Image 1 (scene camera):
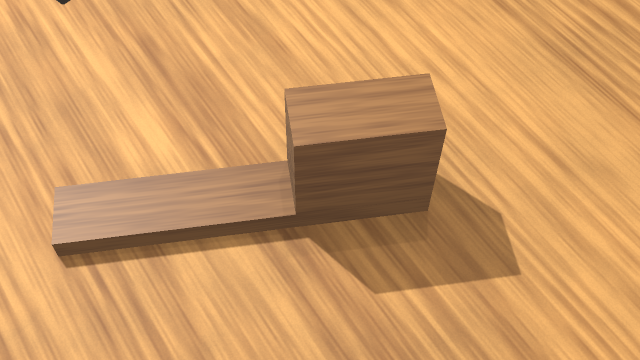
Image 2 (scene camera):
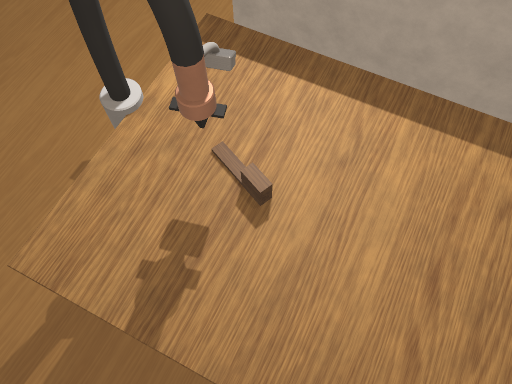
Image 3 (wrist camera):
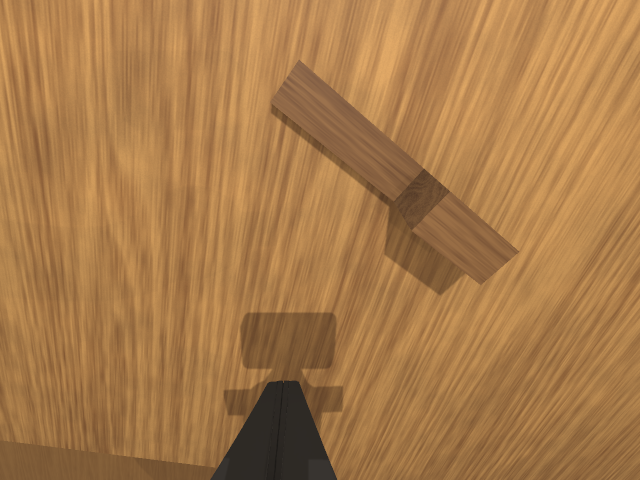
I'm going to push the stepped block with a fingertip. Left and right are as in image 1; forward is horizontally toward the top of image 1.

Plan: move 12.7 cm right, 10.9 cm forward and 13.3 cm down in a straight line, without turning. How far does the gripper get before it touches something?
All the way
